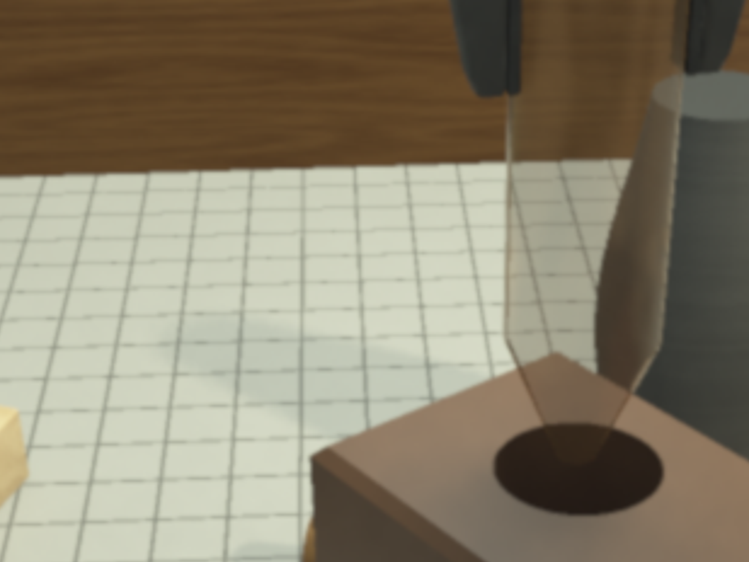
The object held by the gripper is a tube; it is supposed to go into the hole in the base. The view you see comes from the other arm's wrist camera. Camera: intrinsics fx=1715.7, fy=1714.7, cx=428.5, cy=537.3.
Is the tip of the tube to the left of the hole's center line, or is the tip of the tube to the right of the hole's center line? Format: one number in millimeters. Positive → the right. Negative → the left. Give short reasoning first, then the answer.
Tip at (575, 454), hole at (578, 467)
Gap along the axis ≈ 1.8 mm
Pushed straight in, it lands at (575, 469)
Its miss has a component of 3.0 px to the left
Scale that way ≈ 9.57 px/mm
Offset = 3.0 / 9.57 = 0.3 mm
Answer: -0.3

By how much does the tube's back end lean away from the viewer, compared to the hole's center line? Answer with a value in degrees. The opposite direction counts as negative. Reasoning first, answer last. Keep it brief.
If it were straight, the tube would be seen about 57° from end-on
It's seen about 57° from end-on
Its back end leans 57 - 57 = 0°
Answer: 0

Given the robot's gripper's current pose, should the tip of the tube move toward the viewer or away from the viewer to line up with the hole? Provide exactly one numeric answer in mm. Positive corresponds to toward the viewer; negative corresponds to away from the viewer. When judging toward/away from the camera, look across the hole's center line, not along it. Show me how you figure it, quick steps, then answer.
Tip at (575, 454), hole at (578, 467)
Gap along the axis ≈ 1.8 mm
Pushed straight in, it lands at (575, 469)
Its miss has a component of 1.8 px toward the viewer
Scale that way ≈ 5.22 px/mm
Offset = 1.8 / 5.22 = 0.3 mm
Answer: -0.3

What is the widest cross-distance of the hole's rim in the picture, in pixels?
171

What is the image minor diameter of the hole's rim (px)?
93

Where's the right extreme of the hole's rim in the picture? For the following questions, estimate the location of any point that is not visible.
(664, 471)

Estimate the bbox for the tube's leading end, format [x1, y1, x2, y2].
[557, 444, 594, 464]

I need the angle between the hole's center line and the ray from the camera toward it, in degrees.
57

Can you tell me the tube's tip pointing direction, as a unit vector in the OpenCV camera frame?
[0.01, 0.81, 0.58]

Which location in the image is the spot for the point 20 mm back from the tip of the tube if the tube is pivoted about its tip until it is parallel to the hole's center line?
(584, 281)

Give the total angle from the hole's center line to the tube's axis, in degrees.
0
